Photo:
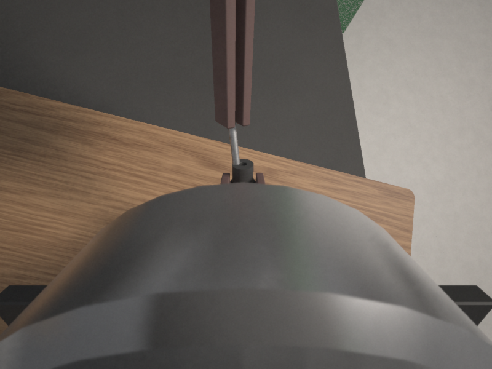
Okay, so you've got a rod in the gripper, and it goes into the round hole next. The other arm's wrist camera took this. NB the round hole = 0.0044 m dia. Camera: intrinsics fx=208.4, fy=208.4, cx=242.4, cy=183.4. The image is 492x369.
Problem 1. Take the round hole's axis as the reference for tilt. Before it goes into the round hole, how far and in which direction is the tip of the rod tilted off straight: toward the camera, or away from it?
15° toward the camera
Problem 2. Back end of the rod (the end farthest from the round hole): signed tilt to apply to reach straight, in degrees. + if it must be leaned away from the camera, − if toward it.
-15°
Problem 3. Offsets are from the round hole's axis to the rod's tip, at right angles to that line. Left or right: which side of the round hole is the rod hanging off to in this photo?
left
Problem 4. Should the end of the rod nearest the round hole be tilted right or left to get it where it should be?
left
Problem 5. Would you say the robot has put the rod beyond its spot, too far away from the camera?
No
